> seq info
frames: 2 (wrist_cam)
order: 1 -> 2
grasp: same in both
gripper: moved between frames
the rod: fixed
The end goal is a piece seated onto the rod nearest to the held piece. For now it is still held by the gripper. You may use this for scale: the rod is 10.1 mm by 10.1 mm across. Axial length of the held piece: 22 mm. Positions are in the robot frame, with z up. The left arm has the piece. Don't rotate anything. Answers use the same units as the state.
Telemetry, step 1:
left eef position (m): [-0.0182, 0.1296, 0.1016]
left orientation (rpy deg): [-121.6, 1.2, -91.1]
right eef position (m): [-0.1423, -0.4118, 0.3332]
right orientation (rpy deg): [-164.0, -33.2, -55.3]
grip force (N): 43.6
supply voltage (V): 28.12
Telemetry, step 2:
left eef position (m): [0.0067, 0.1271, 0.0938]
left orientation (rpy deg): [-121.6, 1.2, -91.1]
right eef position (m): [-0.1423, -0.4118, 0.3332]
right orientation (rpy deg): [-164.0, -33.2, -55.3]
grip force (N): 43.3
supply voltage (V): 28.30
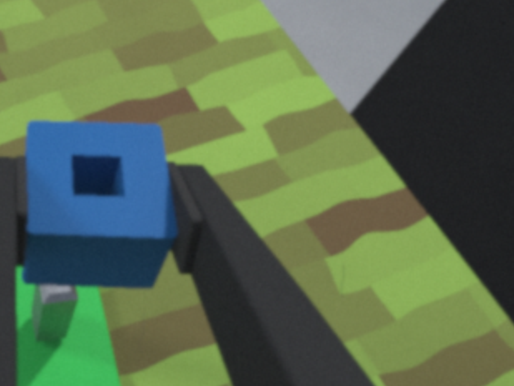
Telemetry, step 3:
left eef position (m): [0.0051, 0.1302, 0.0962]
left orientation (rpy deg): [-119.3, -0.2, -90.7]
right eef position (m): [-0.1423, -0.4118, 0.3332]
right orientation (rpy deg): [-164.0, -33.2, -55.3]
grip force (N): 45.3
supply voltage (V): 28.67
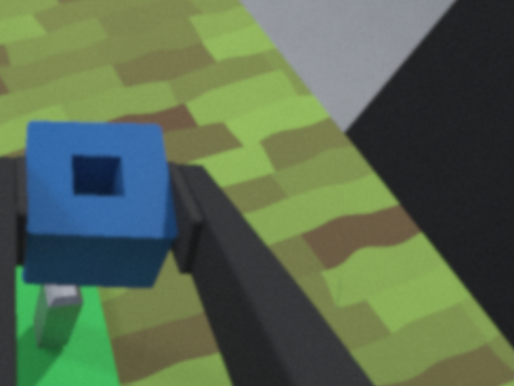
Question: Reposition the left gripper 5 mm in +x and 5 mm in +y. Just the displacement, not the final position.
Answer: [0.0050, 0.0050, 0.0000]
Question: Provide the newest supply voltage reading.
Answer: 28.67 V
